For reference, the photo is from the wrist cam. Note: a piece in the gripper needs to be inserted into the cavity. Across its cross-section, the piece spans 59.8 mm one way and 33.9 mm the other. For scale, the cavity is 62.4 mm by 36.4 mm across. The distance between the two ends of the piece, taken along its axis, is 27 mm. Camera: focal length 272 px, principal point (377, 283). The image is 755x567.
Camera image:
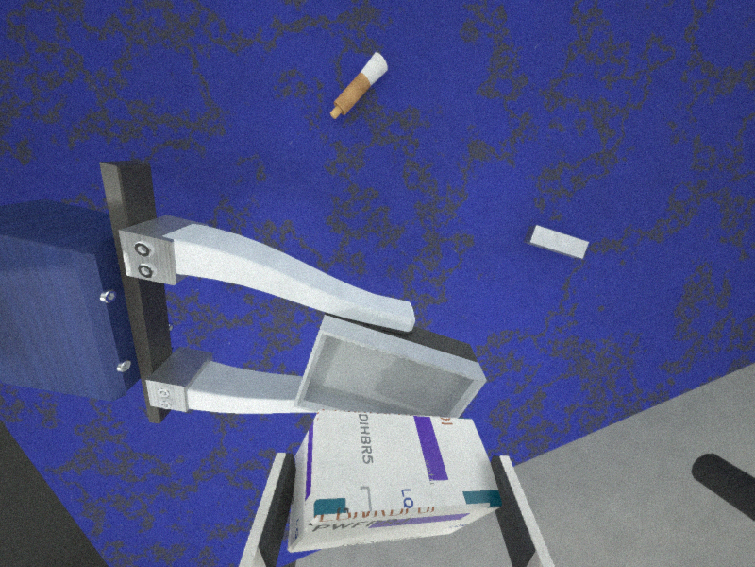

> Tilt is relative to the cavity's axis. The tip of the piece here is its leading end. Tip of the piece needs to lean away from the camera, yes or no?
Yes
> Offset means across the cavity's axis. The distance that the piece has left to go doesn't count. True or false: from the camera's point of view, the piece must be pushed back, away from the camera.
False
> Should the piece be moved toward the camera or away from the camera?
toward the camera
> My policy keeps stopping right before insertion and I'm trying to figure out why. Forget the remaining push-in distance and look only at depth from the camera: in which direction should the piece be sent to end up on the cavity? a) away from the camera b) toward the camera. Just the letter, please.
b
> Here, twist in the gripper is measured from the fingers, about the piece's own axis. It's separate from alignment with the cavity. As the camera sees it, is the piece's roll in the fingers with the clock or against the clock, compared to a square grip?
with the clock
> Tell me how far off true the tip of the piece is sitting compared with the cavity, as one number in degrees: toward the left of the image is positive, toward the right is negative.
8°
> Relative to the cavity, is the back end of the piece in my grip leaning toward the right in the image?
Yes
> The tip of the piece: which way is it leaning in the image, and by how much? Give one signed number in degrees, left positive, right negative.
8°
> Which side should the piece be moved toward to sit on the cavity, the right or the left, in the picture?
right
